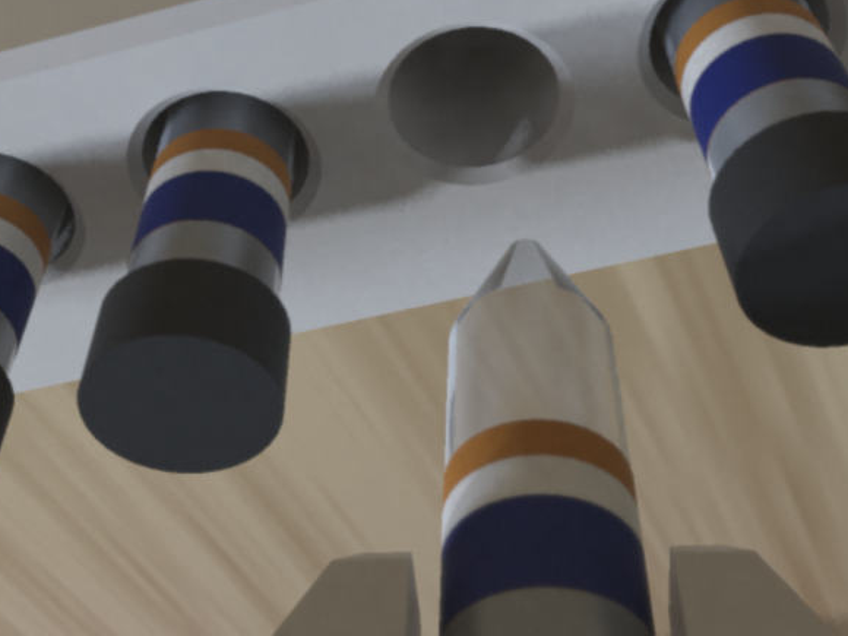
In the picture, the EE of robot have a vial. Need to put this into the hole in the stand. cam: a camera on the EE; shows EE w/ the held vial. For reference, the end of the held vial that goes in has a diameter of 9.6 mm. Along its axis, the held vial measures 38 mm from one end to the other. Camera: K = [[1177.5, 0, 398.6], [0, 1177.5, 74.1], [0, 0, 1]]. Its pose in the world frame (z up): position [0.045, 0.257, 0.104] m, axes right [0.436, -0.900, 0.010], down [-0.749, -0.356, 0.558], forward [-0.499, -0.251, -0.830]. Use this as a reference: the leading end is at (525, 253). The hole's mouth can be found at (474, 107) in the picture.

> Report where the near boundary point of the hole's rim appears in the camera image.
(464, 34)
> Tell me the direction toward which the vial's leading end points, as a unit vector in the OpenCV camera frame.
[0.06, -0.51, 0.86]
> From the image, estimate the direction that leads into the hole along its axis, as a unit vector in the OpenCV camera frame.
[-0.01, -0.56, 0.83]
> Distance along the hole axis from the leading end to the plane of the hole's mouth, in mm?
9 mm
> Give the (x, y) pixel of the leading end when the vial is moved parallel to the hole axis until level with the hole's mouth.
(512, 164)
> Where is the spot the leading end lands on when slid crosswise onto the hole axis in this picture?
(484, 193)
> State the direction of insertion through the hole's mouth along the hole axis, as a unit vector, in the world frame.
[0.00, 0.00, -1.00]
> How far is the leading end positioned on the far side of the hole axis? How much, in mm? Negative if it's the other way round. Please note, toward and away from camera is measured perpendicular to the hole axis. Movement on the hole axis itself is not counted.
5
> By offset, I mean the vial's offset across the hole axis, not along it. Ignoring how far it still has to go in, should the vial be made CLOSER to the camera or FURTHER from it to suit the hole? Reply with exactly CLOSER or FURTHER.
CLOSER
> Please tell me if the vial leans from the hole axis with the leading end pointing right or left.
Right
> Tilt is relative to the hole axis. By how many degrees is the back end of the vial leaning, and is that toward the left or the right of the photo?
3°, toward the left.
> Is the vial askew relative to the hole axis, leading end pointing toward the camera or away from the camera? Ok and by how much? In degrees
Away, 4°
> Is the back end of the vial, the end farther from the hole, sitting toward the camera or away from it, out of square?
Toward the camera
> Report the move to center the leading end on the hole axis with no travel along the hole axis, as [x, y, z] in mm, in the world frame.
[3.2, 4.8, 0.0]
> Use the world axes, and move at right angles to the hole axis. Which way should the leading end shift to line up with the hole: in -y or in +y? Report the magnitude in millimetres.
+y, 5 mm
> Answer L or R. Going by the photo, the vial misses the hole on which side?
R
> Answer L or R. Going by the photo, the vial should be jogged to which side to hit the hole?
L
